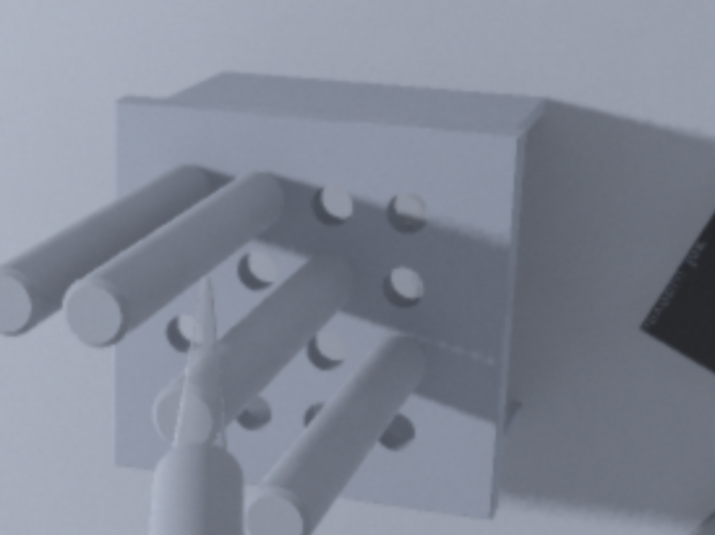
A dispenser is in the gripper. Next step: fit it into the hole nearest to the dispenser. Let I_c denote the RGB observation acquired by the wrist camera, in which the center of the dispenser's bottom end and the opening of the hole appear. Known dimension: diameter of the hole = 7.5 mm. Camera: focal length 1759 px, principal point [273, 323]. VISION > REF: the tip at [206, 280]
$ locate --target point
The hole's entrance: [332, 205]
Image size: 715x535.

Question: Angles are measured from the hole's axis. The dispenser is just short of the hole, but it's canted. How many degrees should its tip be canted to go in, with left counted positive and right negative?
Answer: -18°
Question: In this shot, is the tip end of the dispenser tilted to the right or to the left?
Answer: It's tilted to the left.
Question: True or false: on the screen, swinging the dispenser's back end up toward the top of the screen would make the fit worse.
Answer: False
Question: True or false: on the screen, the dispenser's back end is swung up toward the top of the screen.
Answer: False
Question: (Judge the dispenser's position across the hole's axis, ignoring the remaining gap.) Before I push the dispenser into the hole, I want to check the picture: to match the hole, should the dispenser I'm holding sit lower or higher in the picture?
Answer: lower
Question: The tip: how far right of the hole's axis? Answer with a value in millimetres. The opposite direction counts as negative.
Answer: -0.1
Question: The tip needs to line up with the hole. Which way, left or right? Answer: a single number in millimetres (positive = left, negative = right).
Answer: -0.1
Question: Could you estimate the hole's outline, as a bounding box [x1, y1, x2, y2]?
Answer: [312, 185, 352, 226]
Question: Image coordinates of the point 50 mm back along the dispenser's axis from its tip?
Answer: [199, 461]
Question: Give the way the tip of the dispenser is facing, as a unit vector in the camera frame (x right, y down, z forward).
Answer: [-0.02, -0.45, 0.89]
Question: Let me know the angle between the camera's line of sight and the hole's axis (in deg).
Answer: 20°
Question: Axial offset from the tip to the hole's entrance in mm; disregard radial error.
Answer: 68.7 mm
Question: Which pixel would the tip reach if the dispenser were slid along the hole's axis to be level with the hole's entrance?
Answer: [331, 182]
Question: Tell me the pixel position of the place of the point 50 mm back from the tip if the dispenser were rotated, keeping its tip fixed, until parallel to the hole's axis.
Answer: [67, 387]
